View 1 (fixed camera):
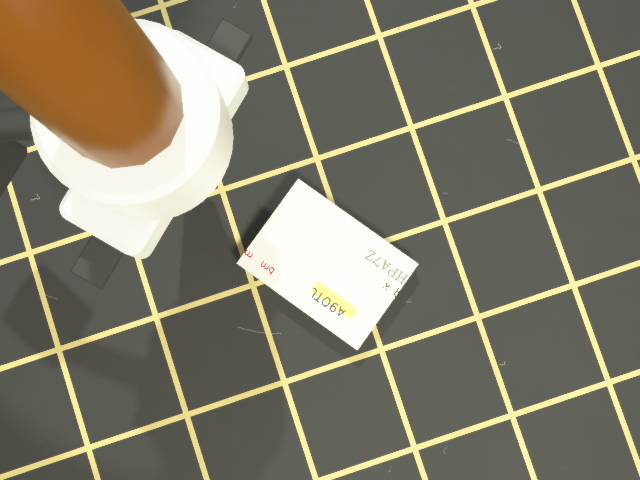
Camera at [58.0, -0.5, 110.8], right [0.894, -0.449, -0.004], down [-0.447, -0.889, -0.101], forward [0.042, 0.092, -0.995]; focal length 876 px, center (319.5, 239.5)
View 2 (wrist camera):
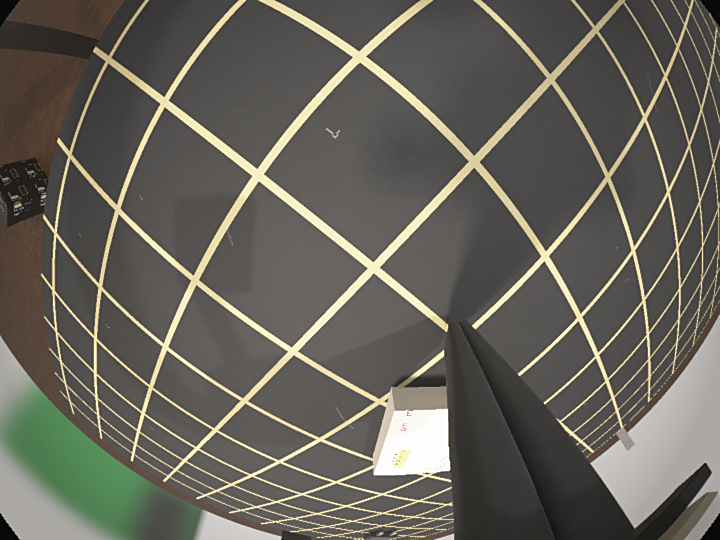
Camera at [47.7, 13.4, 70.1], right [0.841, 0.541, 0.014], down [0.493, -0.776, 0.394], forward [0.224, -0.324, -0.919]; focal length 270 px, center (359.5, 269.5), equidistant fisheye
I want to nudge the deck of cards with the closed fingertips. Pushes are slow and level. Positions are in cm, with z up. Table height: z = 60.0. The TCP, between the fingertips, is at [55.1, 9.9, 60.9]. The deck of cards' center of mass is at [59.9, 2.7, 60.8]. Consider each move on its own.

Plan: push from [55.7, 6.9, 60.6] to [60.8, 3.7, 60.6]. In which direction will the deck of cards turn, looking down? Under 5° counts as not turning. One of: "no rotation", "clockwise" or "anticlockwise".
clockwise

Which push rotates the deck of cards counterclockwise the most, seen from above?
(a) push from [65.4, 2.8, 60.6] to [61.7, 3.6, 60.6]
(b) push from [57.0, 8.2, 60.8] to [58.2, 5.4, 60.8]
(a)

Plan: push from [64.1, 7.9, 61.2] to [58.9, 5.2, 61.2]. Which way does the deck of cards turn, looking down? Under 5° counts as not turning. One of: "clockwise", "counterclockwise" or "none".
counterclockwise

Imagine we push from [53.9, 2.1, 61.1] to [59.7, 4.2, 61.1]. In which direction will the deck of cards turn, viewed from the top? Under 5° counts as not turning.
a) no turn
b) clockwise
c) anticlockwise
b

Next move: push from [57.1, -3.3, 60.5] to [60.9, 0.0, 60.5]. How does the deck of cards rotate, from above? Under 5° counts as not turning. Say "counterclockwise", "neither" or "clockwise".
counterclockwise

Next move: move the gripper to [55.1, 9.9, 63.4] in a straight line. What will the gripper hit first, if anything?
Nothing

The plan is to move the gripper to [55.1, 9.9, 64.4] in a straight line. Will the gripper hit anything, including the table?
No.

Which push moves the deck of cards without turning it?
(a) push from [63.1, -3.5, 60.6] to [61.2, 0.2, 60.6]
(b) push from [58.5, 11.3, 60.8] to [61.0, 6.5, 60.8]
(a)

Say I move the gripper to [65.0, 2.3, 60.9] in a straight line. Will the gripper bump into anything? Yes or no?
Yes

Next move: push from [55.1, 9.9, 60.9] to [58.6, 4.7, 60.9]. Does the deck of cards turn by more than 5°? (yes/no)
no
